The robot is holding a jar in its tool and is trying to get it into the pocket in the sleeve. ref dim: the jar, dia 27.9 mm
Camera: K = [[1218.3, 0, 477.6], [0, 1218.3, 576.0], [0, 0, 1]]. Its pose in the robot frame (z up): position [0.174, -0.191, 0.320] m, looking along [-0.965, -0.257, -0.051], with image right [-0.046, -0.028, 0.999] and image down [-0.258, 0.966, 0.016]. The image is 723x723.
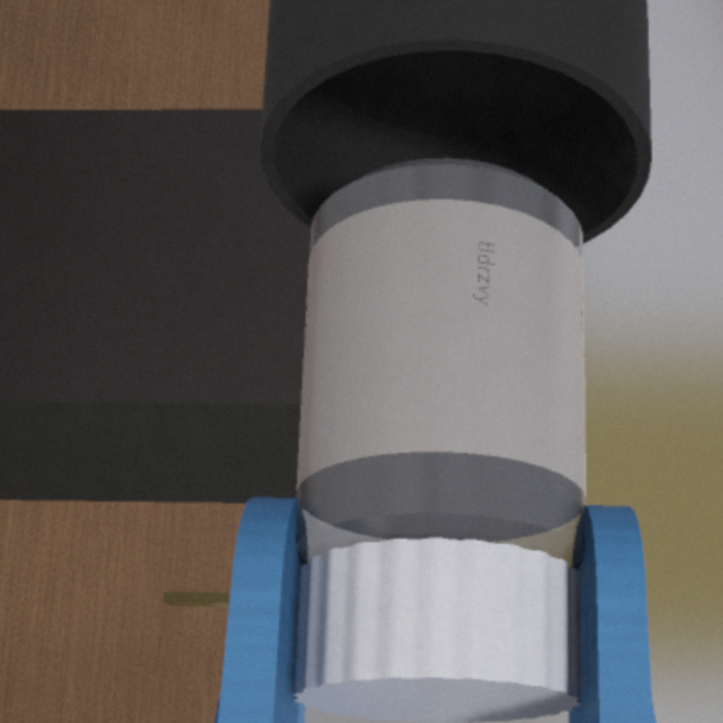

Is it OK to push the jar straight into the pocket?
Yes. It's lined up and straight, so slide it straight in.
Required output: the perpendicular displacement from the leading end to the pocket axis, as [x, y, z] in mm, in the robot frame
[2.7, 0.0, 1.0]
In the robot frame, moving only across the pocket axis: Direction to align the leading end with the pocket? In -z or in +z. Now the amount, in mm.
1.0 mm +z
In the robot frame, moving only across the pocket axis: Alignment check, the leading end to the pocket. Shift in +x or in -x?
+x
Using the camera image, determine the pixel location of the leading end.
(447, 226)
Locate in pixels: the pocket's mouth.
(456, 172)
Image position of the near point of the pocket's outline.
(459, 50)
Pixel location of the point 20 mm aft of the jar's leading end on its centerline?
(443, 405)
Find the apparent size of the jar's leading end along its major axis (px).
231
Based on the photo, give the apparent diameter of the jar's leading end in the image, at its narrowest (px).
123
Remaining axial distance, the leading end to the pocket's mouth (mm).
4.6 mm
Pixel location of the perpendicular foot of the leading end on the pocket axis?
(455, 211)
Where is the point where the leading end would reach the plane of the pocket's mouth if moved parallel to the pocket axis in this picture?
(448, 187)
